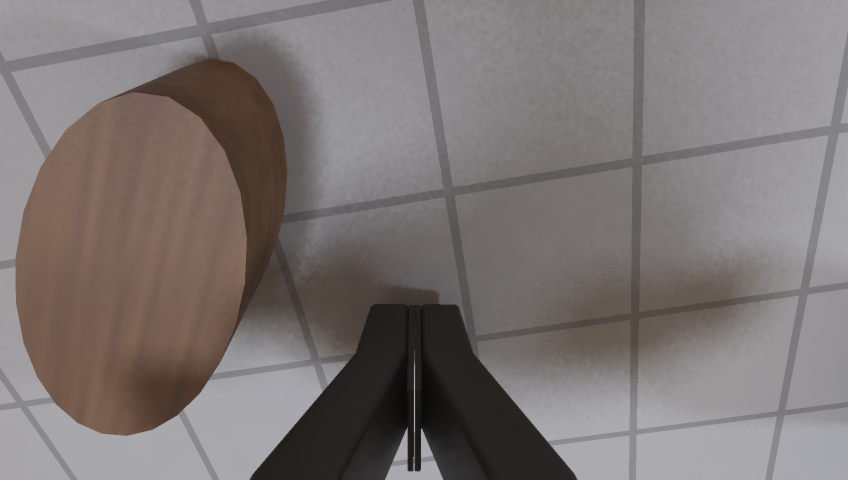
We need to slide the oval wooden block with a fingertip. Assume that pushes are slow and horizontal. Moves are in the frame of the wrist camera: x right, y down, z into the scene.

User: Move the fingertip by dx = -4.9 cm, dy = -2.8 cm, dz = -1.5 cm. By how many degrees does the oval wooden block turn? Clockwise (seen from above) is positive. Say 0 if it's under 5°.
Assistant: 0

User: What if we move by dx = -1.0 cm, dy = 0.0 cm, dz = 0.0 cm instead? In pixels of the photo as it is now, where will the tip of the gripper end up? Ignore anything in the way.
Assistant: (374, 342)

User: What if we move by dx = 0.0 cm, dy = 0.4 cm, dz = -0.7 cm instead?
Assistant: (414, 367)

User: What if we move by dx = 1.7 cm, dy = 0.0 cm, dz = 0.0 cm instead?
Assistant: (482, 341)
